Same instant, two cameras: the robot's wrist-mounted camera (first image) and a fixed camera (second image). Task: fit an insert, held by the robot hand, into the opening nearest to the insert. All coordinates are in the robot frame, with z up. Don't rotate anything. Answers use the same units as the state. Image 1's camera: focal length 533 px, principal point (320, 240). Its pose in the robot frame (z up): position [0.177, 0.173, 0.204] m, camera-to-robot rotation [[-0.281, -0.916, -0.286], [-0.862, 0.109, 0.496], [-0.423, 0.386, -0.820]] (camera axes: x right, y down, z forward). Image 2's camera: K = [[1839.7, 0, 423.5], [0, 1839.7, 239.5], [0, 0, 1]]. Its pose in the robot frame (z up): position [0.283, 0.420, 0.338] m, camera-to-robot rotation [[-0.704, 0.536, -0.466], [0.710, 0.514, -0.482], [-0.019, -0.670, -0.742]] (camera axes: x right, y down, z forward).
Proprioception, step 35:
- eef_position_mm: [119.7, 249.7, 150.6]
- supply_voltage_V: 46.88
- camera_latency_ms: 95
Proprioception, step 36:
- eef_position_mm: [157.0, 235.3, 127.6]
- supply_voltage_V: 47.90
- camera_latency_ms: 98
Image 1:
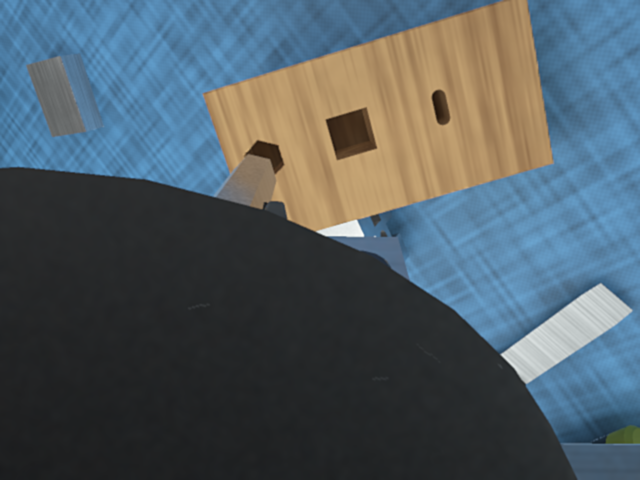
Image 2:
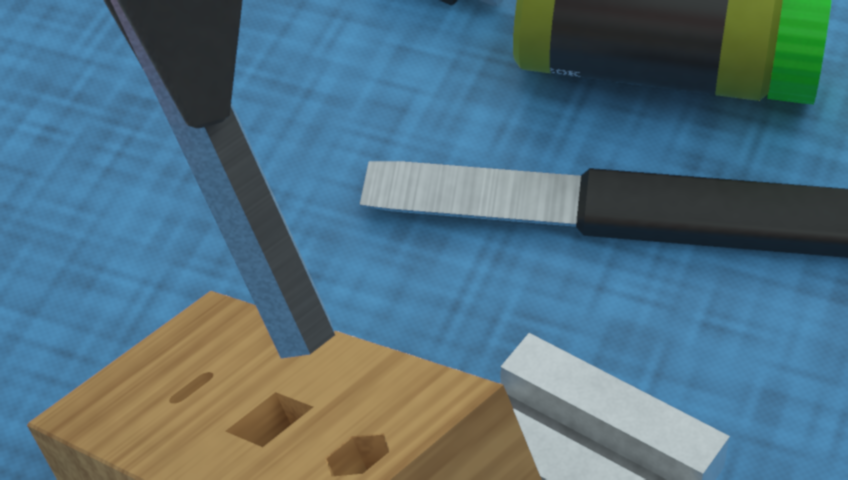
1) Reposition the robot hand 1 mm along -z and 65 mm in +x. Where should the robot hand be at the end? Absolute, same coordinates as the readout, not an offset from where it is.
[222.0, 235.3, 126.6]
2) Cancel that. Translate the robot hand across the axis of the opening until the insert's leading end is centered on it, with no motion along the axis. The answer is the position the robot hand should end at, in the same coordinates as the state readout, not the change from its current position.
[157.1, 235.0, 127.4]
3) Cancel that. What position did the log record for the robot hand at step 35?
[119.7, 249.7, 150.6]
